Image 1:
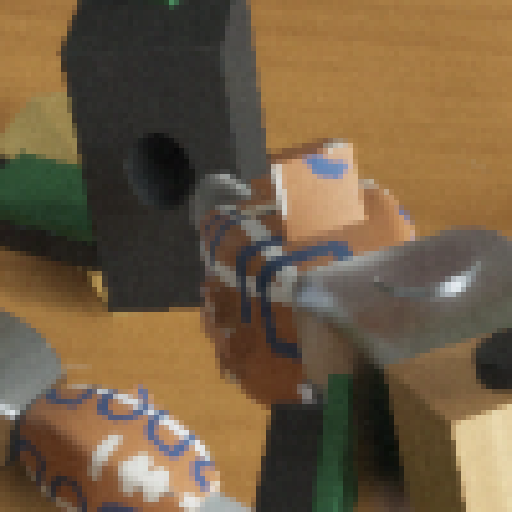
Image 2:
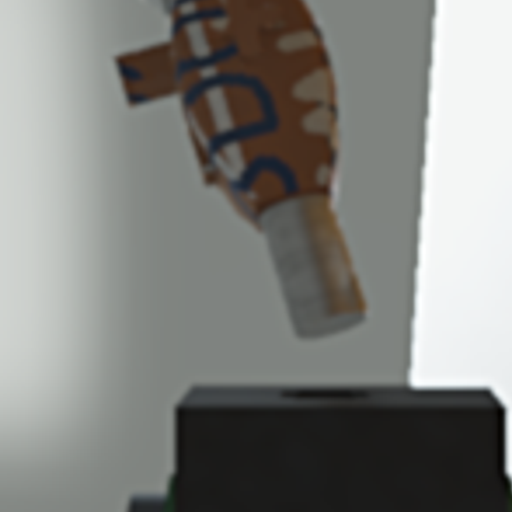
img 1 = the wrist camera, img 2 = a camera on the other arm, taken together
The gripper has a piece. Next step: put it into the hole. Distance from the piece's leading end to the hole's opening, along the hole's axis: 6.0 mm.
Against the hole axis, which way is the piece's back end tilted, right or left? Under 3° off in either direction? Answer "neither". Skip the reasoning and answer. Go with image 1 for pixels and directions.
Right
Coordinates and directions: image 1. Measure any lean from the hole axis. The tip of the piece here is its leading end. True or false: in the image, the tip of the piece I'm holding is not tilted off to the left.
False
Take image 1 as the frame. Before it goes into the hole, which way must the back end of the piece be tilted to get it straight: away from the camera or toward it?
The back end must be tilted 25° away from the camera.
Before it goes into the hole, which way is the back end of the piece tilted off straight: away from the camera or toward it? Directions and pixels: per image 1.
The back end is tilted 25° toward the camera.
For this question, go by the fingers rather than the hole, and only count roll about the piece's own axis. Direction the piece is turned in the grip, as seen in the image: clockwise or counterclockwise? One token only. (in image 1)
counterclockwise
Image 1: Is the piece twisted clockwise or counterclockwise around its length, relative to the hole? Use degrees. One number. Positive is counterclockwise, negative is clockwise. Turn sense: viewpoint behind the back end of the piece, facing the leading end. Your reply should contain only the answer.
3
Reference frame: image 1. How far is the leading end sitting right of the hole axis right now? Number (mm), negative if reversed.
6.2
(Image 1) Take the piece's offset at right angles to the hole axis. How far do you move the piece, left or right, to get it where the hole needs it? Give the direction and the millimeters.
6.2 mm left
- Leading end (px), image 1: (219, 211)
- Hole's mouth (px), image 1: (160, 172)
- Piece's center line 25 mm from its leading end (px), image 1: (304, 282)
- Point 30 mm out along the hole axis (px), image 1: (110, 372)
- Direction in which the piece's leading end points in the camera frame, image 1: [-0.43, -0.20, 0.88]
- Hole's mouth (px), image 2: (324, 394)
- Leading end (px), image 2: (332, 326)
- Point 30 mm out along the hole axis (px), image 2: (324, 73)
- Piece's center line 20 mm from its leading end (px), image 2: (276, 153)
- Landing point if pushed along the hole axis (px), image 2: (332, 386)
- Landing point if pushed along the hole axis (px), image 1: (226, 176)
